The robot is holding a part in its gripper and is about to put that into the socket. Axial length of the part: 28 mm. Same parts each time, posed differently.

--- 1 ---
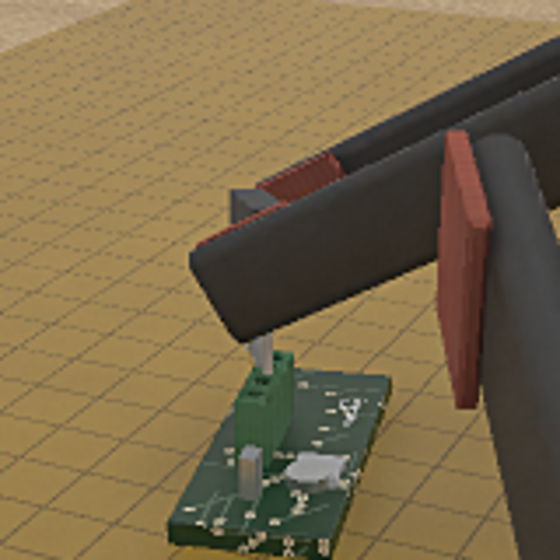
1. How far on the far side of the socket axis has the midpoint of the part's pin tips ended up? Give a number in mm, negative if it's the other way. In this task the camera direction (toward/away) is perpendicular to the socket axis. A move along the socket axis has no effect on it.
+2
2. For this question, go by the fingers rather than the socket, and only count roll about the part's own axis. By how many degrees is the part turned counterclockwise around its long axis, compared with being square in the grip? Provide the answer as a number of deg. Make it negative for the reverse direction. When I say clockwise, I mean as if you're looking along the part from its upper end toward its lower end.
+32
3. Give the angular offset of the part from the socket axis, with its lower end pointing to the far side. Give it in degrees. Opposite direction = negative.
-10
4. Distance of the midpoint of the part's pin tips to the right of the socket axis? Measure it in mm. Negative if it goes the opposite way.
-1
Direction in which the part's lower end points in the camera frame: [0.01, 0.98, 0.18]

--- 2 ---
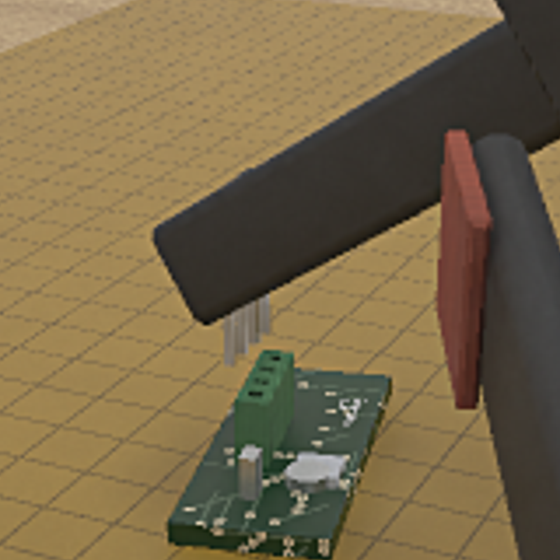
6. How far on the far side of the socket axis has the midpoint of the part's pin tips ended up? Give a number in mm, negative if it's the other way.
-4
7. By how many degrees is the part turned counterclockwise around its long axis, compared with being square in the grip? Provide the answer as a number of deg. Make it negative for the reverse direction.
+10
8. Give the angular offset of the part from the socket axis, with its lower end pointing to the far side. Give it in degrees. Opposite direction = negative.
-3
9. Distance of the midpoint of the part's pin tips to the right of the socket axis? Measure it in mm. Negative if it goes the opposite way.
-3
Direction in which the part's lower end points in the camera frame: [0.04, 0.95, 0.31]

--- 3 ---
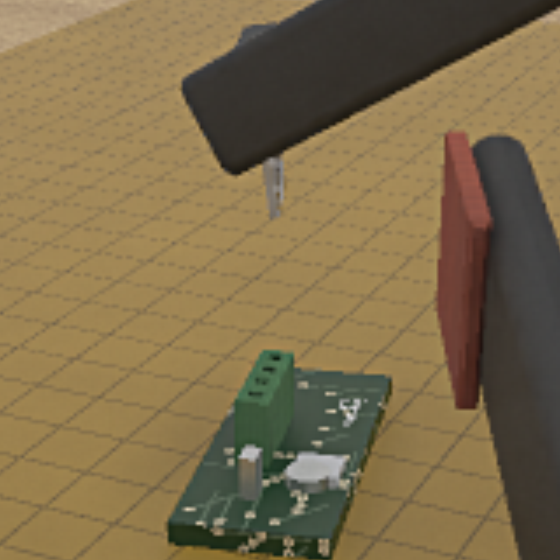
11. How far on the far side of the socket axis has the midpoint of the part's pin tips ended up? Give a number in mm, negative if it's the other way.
+6
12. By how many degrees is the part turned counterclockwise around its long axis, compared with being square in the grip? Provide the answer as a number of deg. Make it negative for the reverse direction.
+23
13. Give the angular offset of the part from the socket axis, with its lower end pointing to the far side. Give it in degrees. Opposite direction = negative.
-2
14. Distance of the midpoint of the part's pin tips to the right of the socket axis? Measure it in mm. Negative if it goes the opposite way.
+2
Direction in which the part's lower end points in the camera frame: [0.13, 0.94, 0.31]

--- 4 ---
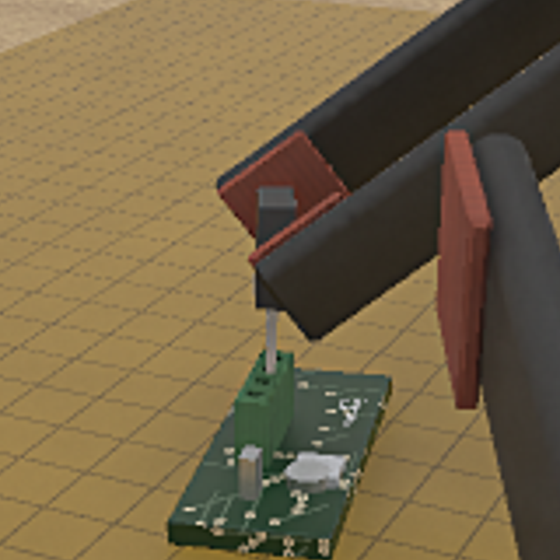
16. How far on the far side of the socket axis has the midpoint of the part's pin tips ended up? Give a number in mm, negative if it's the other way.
+2
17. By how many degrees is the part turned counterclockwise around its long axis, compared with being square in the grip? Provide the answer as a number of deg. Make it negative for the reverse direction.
-13
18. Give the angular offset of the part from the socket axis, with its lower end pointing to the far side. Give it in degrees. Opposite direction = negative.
-10
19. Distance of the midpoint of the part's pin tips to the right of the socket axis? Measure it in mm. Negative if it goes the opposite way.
+1
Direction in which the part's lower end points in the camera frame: [-0.04, 0.98, 0.18]

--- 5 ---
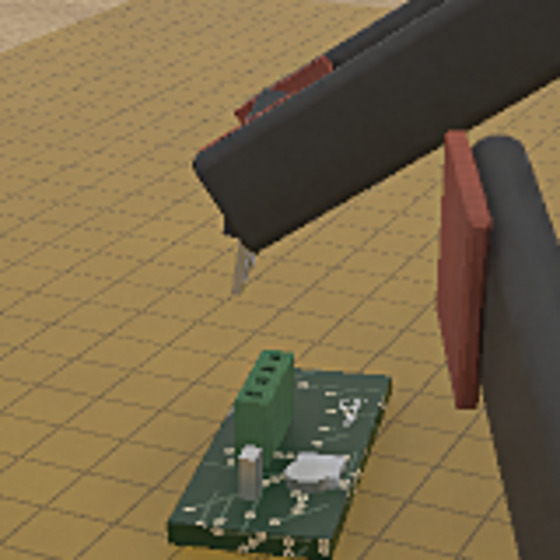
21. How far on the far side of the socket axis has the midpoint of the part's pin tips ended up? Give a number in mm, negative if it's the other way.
-4
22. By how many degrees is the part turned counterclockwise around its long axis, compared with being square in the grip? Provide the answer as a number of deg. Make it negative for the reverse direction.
+3
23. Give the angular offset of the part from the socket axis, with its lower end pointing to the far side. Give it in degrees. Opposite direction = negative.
+6
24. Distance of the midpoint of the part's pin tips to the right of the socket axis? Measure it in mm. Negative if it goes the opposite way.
-3
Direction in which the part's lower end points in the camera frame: [-0.13, 0.89, 0.45]

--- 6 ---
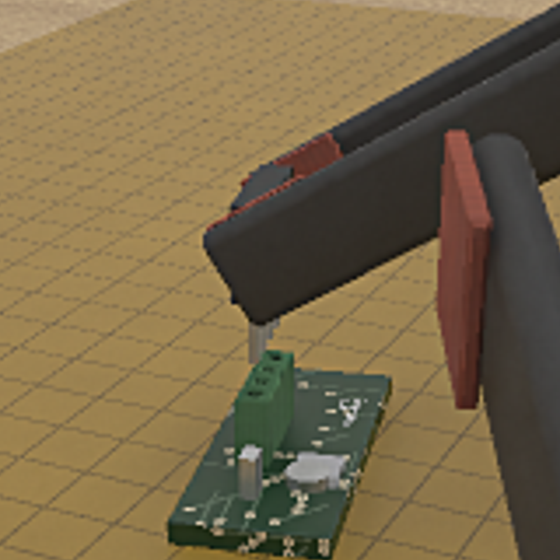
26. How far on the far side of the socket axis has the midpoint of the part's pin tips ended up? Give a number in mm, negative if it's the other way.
0
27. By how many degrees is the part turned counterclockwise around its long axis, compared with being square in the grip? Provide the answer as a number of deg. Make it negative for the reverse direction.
0
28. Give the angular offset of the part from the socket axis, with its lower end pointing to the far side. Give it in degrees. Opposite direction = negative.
0
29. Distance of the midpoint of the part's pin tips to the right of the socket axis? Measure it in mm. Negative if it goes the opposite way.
0
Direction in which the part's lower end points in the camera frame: [0.01, 0.94, 0.35]

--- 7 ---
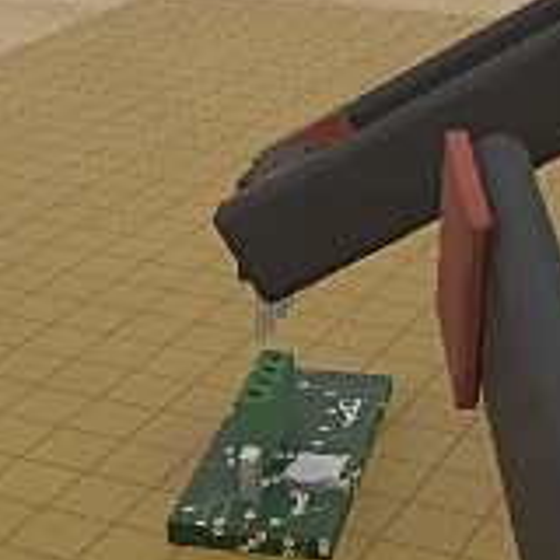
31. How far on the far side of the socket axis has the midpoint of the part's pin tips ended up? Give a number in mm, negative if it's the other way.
0
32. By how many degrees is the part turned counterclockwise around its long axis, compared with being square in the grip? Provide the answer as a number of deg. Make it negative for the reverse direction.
-5
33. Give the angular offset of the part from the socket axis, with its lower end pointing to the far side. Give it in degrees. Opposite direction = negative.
0
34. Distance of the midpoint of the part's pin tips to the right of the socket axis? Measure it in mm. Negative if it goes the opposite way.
+2
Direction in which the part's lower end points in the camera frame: [0.01, 0.94, 0.34]

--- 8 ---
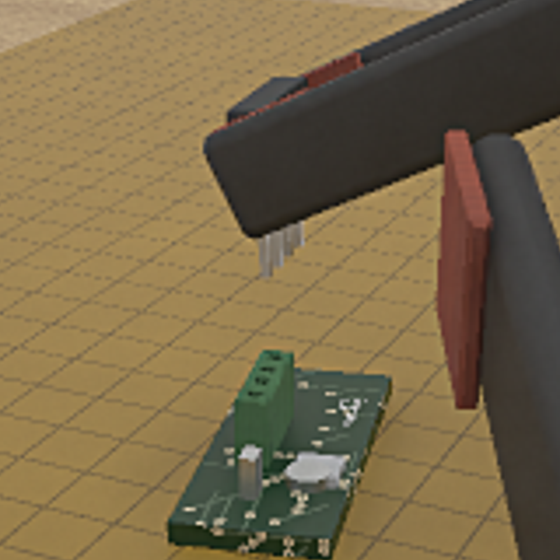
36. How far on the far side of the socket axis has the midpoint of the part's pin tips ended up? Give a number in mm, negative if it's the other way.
-3
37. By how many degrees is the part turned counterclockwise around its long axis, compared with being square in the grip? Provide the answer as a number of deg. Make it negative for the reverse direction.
0
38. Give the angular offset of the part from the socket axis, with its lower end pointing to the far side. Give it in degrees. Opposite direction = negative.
-1
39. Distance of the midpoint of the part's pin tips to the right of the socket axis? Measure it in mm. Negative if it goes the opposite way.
+3
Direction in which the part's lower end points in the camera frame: [0.10, 0.94, 0.32]
